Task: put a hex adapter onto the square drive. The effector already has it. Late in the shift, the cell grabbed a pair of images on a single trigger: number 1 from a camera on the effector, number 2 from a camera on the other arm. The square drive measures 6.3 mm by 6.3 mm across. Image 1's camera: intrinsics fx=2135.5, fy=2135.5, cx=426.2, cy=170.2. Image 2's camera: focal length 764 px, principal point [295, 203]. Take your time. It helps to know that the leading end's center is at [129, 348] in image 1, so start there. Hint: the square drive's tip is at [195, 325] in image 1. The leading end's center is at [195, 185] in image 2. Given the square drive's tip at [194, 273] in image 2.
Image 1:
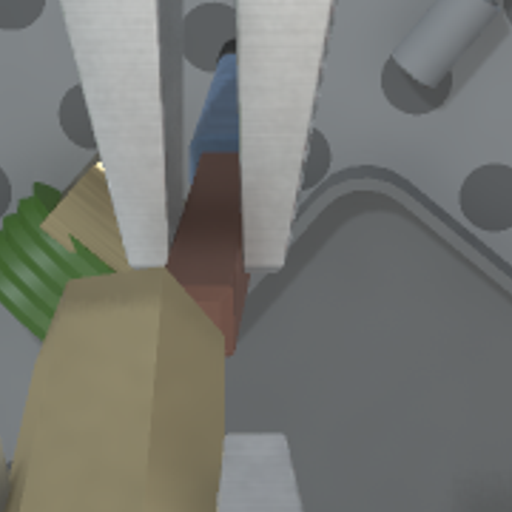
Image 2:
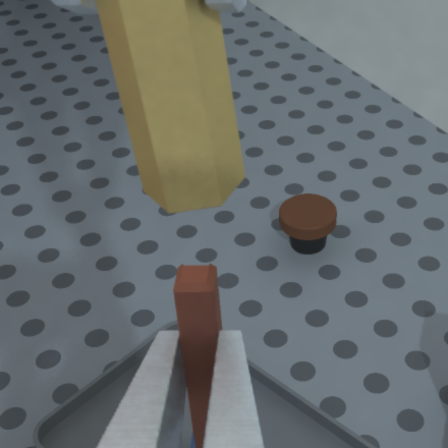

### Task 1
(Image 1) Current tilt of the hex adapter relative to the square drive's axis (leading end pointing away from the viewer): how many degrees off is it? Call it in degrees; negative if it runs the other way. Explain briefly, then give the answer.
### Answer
Leading end at [129, 348]
20 mm back along its center line: [116, 461]
If it were straight, that would be at [91, 463]
The difference has a component of 8.1 px toward the viewer
At about 14.19 px/mm, that's 8.1 / 14.19 = 0.6 mm
Its back end leans asin(0.6 / 20) = 2° that way, so its leading end points away from the viewer
So: 2
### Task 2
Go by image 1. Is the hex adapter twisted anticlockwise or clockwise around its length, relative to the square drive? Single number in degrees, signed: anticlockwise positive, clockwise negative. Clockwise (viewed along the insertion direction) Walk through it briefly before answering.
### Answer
Across its leading end, its midline runs from [51, 320] to [207, 375]
Matched to the square drive, that would run from [46, 351] to [212, 345]
So it's rolled about 23° clockwise
So: -23
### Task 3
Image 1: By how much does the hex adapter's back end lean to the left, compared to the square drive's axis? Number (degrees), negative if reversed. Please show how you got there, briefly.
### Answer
Leading end at [129, 348]
20 mm back along its center line: [116, 461]
If it were straight, that would be at [91, 463]
The difference has a component of 23.6 px to the right
At about 15.63 px/mm, that's 23.6 / 15.63 = 1.5 mm
Its back end leans asin(1.5 / 20) = 4° that way, so its leading end points to the left
So: -4
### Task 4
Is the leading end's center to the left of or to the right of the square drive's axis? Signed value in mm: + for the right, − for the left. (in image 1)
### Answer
-4.4
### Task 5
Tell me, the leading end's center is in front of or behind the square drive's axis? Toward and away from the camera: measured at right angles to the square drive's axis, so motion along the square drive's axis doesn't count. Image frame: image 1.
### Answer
in front
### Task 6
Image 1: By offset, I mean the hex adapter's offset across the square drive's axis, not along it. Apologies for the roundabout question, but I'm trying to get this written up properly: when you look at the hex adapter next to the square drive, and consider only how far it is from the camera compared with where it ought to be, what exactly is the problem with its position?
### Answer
It's too close to the camera
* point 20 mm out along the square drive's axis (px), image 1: [169, 422]
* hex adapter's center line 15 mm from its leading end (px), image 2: [174, 86]
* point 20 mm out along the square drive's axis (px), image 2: [182, 167]
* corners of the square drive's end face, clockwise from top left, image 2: [180, 263], [212, 263], [209, 284], [176, 284]
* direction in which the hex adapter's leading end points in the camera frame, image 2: [0.09, 0.81, 0.58]
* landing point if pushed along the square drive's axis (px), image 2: [207, 300]
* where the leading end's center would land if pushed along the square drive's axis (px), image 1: [161, 254]
